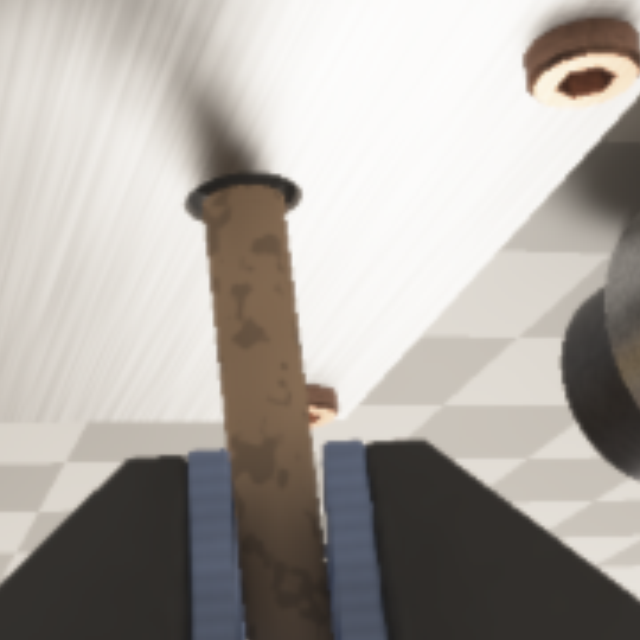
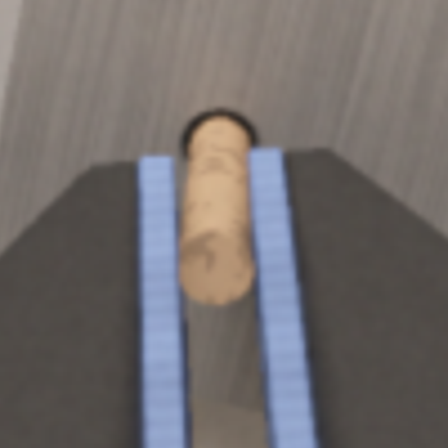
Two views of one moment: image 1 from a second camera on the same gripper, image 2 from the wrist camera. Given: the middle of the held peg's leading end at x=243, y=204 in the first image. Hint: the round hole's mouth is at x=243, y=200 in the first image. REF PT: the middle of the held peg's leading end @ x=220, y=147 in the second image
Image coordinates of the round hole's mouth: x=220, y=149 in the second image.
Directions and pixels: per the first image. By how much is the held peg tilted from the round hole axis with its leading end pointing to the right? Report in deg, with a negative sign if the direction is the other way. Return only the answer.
0
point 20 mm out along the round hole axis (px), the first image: x=278, y=521
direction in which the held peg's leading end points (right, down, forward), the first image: [-0.11, -0.97, 0.23]
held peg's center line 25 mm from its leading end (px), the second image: x=215, y=247
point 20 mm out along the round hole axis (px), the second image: x=216, y=224
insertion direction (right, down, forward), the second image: [0.01, -0.35, 0.94]
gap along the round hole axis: 0 mm
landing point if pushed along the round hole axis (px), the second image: x=220, y=146
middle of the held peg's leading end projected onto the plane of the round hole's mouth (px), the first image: x=243, y=202
